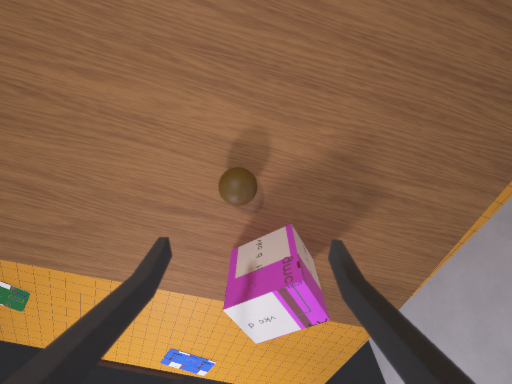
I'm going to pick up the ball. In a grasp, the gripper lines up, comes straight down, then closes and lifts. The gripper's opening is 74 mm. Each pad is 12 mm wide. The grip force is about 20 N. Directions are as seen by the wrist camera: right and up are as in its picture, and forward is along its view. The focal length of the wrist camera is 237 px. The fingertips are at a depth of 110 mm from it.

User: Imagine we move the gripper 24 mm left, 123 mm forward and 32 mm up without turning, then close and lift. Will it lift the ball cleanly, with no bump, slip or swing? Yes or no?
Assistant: Yes

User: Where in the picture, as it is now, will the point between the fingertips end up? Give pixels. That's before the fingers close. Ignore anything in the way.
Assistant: (228, 186)
